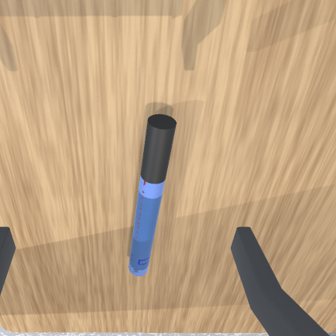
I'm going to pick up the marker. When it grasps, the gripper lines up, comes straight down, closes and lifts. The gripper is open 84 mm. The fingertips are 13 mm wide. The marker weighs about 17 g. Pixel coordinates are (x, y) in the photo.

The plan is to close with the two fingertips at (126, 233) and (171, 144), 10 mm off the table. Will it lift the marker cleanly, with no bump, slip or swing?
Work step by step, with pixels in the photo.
Way in: a finger hits the marker at (161, 145).
Answer: No.
